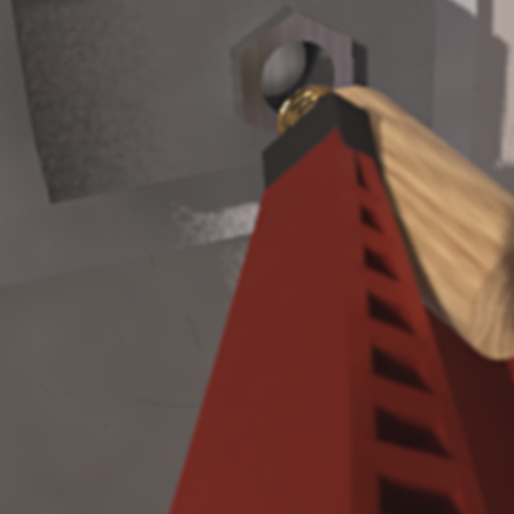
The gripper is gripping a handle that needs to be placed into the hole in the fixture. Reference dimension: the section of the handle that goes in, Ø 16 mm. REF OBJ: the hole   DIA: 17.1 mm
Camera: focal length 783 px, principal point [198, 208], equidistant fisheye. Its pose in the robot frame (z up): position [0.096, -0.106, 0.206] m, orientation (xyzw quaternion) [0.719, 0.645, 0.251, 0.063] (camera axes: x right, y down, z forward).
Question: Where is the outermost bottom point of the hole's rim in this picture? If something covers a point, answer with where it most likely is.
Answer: [296, 117]

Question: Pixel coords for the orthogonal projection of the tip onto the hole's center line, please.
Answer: [326, 99]

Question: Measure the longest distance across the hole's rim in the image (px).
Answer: 80 px

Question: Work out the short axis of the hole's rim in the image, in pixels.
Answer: 70 px

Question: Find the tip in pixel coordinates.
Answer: [312, 122]

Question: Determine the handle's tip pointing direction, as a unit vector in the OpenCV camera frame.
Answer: [-0.28, -0.41, 0.87]

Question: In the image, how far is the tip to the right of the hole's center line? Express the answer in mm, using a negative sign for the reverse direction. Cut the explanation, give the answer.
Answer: -3

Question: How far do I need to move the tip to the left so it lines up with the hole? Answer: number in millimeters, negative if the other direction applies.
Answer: -3

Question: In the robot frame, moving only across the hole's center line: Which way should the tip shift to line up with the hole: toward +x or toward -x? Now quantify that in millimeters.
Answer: -x, 4 mm

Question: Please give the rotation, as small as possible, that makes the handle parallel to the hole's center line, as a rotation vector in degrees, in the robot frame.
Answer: [0, 0, 0]

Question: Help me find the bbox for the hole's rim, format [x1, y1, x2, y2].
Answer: [261, 40, 334, 117]

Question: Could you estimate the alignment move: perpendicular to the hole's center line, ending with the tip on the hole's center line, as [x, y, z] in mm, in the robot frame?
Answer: [-4.5, 3.0, 0.0]

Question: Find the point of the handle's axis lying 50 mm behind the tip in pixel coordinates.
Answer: [450, 234]

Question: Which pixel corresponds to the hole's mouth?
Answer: [298, 79]

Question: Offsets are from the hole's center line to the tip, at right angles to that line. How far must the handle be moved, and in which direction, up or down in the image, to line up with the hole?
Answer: 5 mm up

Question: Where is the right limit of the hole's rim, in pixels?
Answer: [334, 77]

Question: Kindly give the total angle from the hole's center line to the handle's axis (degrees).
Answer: 0°
